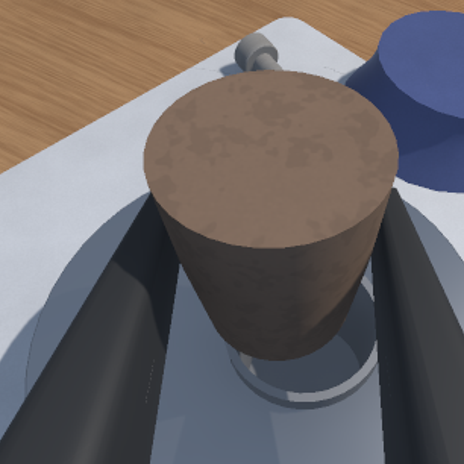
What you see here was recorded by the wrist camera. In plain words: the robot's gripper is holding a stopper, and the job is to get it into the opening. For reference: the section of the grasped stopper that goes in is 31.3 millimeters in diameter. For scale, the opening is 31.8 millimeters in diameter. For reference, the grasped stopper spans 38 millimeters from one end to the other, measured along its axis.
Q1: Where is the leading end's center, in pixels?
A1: (278, 294)
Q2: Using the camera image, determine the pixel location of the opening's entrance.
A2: (304, 320)
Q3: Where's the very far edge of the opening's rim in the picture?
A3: (300, 258)
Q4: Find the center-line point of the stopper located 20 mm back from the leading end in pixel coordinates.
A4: (275, 230)
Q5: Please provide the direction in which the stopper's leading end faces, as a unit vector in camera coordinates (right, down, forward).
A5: [-0.02, 0.59, 0.81]
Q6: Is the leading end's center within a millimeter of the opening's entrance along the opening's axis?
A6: no
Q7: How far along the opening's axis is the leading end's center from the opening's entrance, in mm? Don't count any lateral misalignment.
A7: 13.7 mm
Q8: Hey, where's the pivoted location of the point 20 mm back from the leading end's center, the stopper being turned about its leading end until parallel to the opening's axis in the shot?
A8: (273, 235)
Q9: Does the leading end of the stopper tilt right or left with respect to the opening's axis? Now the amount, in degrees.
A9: 1° left
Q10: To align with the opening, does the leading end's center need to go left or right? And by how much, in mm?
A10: 4.9 mm right
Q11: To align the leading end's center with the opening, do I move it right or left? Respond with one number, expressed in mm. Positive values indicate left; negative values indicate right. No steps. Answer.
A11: -4.9
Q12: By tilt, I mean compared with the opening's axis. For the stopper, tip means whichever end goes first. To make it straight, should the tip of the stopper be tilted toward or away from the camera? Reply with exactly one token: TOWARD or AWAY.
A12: AWAY
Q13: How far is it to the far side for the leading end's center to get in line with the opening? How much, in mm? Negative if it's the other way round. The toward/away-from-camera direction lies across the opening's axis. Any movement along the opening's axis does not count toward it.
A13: 0.5
